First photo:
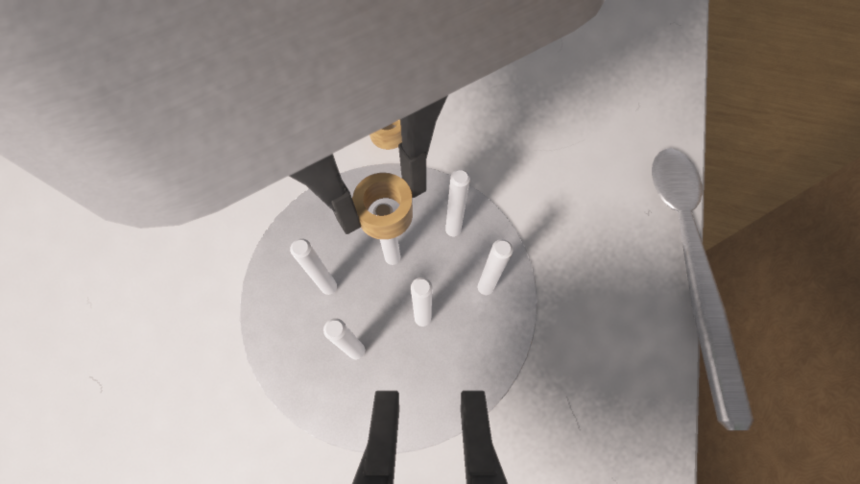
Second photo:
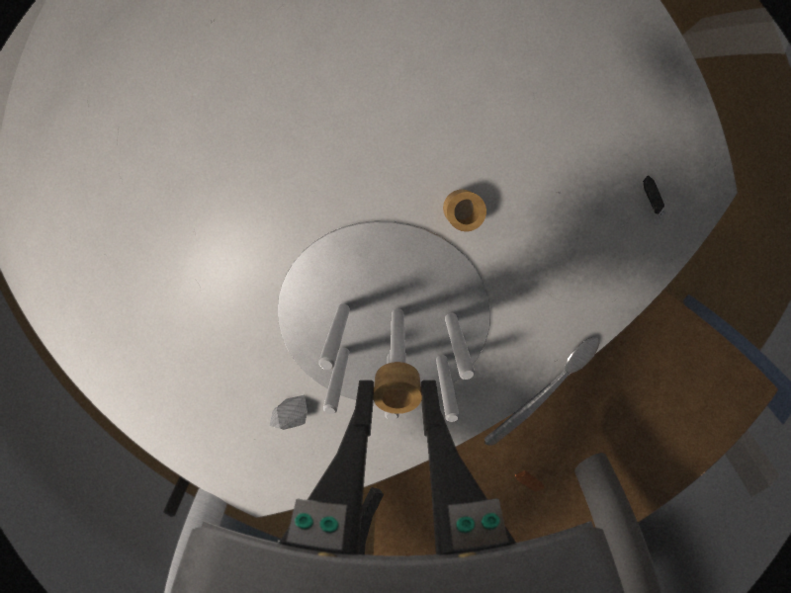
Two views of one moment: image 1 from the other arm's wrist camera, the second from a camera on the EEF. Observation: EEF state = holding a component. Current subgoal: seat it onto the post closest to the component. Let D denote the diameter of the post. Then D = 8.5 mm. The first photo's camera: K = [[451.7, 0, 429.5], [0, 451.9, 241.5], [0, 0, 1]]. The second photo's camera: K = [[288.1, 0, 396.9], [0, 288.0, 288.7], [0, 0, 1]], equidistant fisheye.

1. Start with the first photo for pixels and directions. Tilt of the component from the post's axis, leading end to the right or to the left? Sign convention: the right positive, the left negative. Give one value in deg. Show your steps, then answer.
Leading end at (385, 214)
10 mm back along its center line: (383, 203)
If it were straight, that would be at (383, 203)
The difference has a component of 0.0 px to the right
At about 2.56 px/mm, that's 0.0 / 2.56 = 0.0 mm
Its back end leans asin(0.0 / 10) = 0° that way
Answer: 0

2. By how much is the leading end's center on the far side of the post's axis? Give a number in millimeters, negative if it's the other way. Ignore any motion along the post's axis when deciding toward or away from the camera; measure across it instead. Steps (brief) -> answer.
The first photo: leading end at (385, 214), post at (382, 210)
The second photo: leading end at (397, 378), post at (397, 371)
Let g be the gap along the axis, d the offset away from the first photo's camera, and s the offset to the right in the first photo
s ≈ 0.7 mm
In the first photo it looks -1.5 mm out along the axis: 0.44 g + 0.9 d = -1.5
In the second photo it looks 3.4 mm out along the axis: 0.67 g - 0.7 d + 0.25 s = 3.4
Solving: g = 2.0 mm, d = -2.7 mm
Answer: -2.7

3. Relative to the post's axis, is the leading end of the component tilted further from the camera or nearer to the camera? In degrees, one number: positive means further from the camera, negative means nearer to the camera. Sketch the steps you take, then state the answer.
If it were straight, the component would be seen about 26° from end-on
It's seen about 25° from end-on
Its back end leans 26 - 25 = 1° nearer to the camera, so its leading end points further from the camera
Answer: 1
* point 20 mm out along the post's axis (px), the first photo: (378, 187)
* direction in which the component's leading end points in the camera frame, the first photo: [-0.01, 0.36, 0.93]
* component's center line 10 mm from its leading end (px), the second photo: (397, 392)
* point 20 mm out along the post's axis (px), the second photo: (398, 400)
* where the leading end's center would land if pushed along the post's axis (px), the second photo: (397, 375)
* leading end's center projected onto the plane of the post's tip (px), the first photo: (385, 216)
